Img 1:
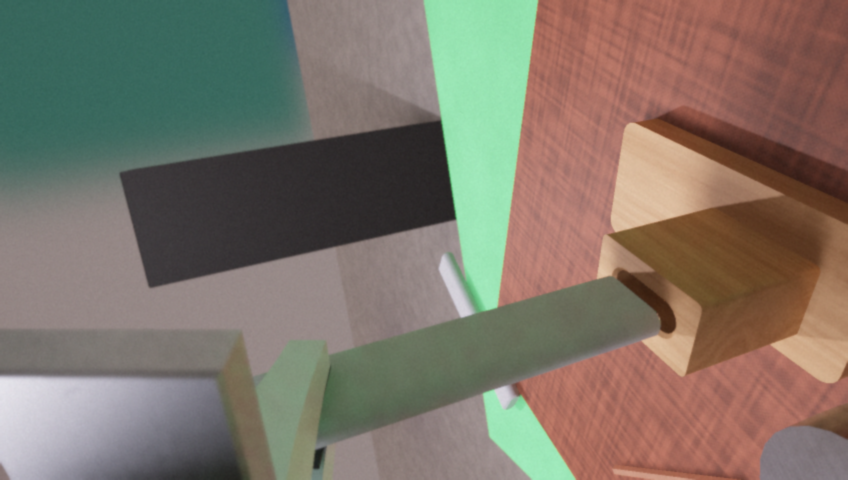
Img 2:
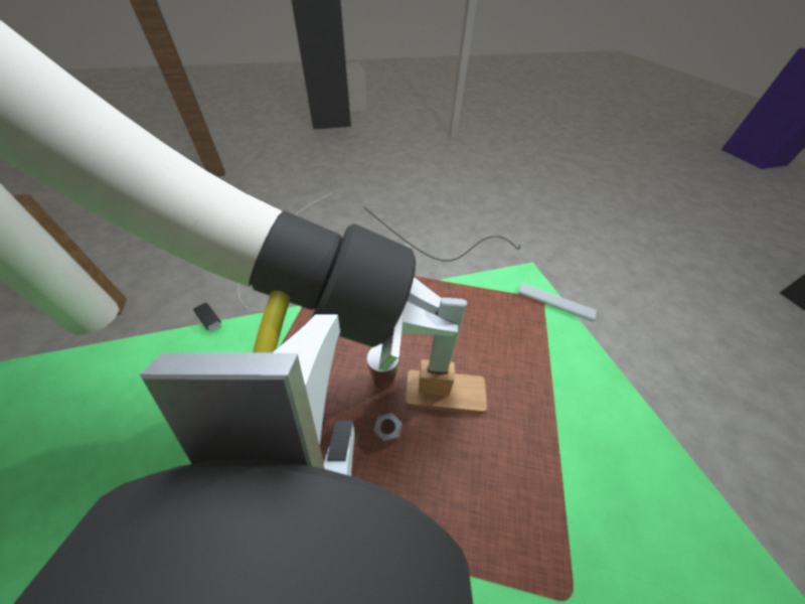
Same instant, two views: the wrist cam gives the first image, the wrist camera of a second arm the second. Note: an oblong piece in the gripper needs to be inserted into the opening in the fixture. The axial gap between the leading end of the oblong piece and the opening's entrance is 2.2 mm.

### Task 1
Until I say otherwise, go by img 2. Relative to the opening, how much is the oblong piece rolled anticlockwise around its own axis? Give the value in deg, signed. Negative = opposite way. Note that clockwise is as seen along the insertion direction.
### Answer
0.0
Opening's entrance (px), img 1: (641, 301)
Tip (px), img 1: (633, 303)
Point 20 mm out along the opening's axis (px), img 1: (574, 322)
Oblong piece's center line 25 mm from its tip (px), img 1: (548, 329)
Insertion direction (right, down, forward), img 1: [0.92, -0.21, 0.33]
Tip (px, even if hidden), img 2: (438, 368)
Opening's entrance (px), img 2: (437, 369)
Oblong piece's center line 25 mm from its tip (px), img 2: (441, 355)
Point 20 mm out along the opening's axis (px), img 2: (439, 359)
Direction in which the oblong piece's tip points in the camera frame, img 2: [-0.03, 0.66, 0.75]
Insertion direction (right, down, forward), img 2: [-0.03, 0.66, 0.75]
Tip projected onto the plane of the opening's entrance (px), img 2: (437, 369)
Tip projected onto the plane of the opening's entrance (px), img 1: (640, 301)

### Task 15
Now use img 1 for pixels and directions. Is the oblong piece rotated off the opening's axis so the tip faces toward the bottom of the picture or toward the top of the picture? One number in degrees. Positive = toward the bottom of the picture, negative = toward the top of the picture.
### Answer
0.0

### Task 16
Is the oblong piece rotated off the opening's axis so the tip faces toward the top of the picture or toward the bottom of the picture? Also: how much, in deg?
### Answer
0.0°
